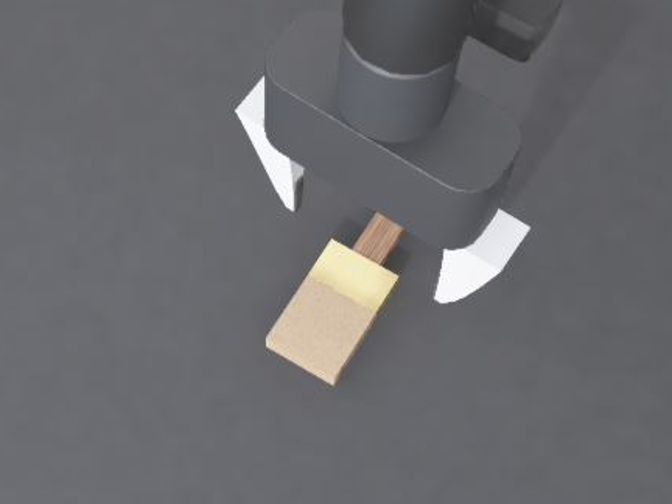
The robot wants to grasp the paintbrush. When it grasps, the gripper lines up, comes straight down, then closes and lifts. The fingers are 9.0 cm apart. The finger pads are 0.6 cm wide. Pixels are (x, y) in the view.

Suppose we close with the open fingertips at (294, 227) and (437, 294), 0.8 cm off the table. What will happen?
It's held firmly, and lifts cleanly.
